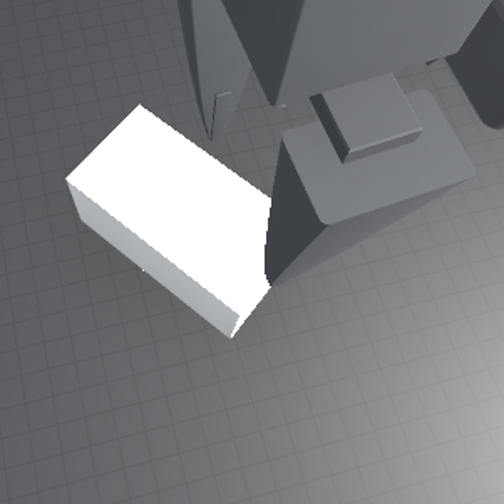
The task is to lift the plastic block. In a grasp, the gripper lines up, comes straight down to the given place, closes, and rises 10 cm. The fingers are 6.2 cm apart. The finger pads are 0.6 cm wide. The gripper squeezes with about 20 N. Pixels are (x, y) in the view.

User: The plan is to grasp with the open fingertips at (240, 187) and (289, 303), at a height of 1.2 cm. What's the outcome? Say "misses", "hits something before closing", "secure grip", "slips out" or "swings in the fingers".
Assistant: slips out
